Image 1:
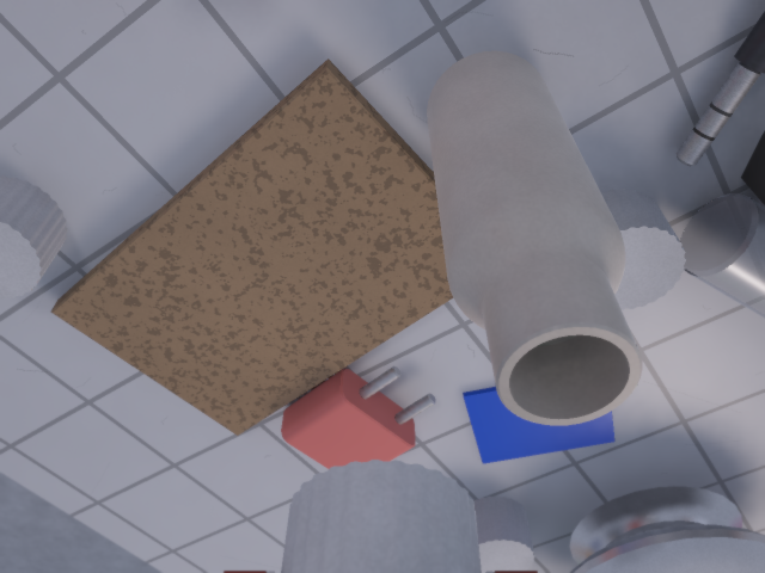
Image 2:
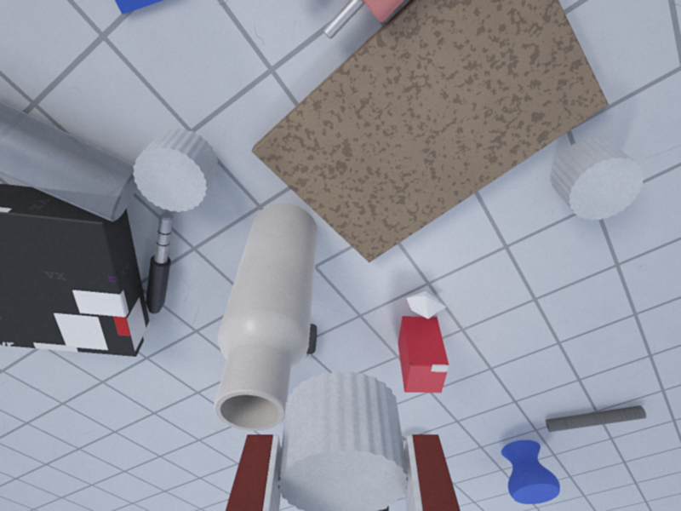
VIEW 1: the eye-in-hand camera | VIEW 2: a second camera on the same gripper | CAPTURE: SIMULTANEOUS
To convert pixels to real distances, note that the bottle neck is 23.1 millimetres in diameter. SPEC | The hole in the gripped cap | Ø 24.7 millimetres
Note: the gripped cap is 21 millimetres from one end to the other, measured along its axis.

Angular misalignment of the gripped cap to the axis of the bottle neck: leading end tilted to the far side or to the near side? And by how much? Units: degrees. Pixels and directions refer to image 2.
3 degrees to the far side
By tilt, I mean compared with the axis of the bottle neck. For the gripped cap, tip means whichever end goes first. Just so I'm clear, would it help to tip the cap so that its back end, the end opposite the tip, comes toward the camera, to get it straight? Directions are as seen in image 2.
No
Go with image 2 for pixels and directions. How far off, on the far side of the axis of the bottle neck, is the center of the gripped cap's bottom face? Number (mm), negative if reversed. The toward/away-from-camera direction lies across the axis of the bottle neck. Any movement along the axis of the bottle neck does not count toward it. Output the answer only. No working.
-23.7
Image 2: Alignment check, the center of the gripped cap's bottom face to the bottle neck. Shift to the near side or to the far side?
far side
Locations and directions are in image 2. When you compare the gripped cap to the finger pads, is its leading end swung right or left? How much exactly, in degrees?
1 degree left
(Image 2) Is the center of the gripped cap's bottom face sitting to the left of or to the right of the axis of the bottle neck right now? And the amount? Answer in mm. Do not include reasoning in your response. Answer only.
26.8 mm right
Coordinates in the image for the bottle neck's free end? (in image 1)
(568, 379)
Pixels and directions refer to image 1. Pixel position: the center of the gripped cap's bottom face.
(382, 515)
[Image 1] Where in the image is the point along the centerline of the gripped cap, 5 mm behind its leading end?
(381, 543)
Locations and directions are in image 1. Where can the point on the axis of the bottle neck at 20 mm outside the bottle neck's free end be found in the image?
(601, 485)
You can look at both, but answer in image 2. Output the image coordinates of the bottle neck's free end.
(249, 412)
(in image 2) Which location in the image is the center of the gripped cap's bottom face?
(341, 407)
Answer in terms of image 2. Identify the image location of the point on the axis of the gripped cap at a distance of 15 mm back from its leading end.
(342, 461)
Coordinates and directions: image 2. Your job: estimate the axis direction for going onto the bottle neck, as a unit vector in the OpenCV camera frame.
[0.00, -0.60, 0.80]
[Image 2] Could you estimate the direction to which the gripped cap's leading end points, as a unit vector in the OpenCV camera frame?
[-0.02, -0.56, 0.83]
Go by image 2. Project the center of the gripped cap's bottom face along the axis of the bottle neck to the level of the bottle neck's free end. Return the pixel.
(341, 373)
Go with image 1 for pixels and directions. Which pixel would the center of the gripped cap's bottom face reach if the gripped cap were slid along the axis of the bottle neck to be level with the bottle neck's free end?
(382, 458)
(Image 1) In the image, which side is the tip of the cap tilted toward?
Right
